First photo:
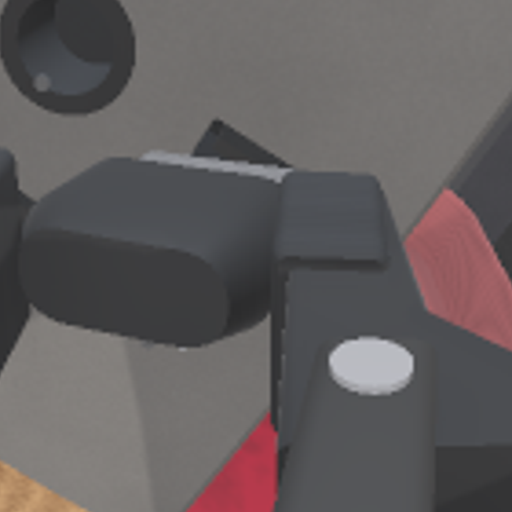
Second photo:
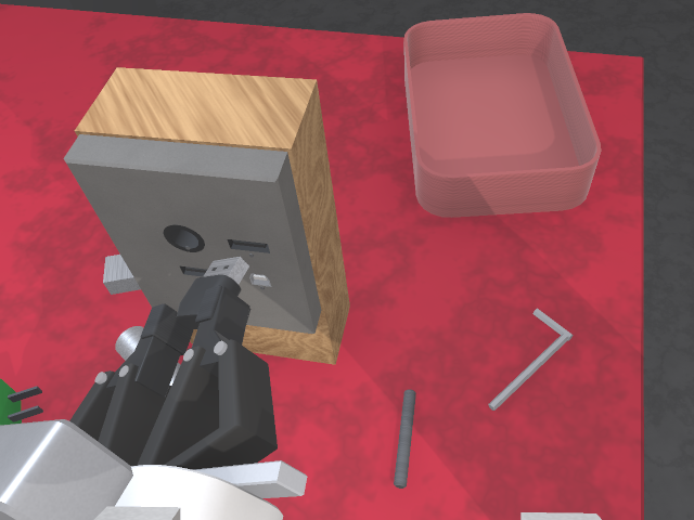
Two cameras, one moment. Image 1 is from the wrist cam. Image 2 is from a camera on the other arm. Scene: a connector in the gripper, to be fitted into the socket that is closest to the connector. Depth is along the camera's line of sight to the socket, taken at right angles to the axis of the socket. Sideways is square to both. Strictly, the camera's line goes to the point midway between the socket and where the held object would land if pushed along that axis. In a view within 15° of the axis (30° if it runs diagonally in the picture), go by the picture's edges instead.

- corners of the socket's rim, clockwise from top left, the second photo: (226, 239), (267, 243), (270, 253), (230, 248)
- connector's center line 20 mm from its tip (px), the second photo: (207, 301)
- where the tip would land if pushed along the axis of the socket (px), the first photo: (235, 154)
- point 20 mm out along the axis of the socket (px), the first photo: (241, 250)

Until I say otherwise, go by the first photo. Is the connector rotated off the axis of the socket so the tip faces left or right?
right
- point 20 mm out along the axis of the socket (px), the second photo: (234, 284)

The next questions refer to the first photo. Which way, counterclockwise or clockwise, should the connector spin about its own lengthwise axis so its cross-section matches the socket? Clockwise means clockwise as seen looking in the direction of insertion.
clockwise
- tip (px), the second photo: (231, 263)

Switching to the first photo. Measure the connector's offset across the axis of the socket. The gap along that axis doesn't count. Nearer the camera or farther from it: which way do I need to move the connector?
Farther from it.

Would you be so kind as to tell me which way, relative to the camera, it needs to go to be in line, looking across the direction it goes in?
Away from the camera
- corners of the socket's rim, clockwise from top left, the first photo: (215, 116), (337, 194), (308, 233), (188, 157)
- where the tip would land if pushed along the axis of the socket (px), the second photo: (238, 244)
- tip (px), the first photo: (222, 186)
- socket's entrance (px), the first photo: (262, 176)

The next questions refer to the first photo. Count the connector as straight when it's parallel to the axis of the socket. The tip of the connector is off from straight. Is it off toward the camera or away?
away

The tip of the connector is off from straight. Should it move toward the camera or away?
toward
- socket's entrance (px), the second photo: (248, 246)

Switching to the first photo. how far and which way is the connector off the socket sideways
4.1 mm left
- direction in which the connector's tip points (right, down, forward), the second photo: [0.37, -0.75, 0.55]
